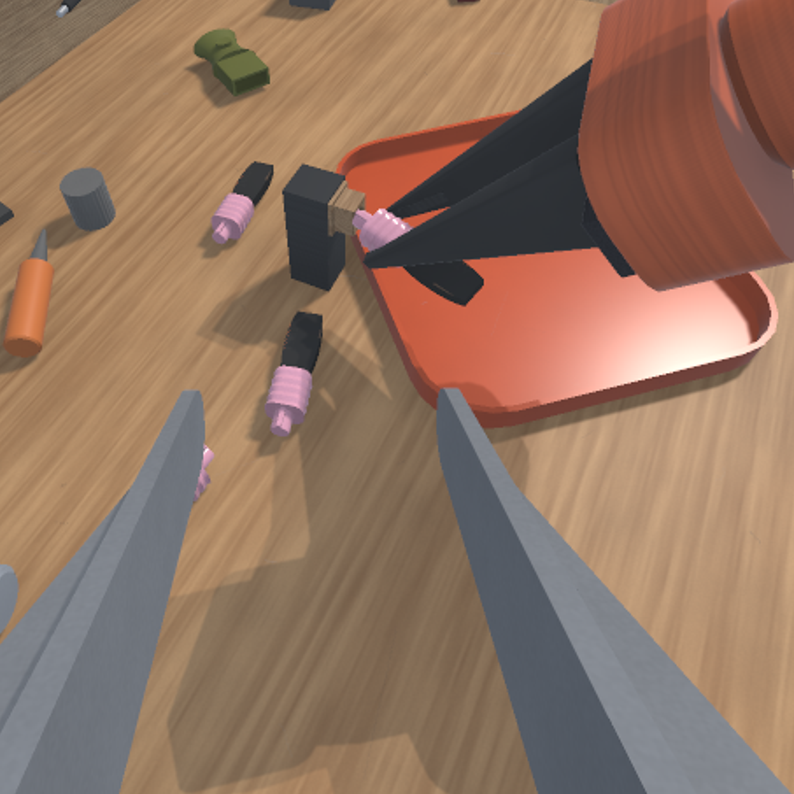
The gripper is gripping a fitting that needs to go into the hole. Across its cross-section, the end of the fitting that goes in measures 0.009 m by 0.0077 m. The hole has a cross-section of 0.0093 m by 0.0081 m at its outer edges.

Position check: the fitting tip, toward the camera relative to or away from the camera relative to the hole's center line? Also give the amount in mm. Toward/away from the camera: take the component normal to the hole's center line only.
Can't tell exactly from this view: somewhere between 14.0 mm toward and 3.0 mm toward. A closer look or another angle would help.

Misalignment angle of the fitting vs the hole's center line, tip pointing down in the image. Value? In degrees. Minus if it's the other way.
-14.0

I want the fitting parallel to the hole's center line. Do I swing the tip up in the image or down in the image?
Down

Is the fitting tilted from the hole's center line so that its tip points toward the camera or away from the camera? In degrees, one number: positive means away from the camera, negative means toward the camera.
12.5

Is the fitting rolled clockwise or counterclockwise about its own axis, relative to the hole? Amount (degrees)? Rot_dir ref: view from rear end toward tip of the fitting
Unclear from this view: probably between 3.0° counterclockwise and 41.0° counterclockwise. A closer look or another angle would help.

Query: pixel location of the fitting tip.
(358, 217)

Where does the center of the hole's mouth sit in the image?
(359, 215)

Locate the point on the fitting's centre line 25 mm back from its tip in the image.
(404, 248)

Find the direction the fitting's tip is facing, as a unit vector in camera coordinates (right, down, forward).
[-0.68, -0.53, 0.50]

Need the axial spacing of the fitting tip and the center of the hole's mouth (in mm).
1.3 mm

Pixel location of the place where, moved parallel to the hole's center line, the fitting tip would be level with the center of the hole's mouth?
(355, 216)
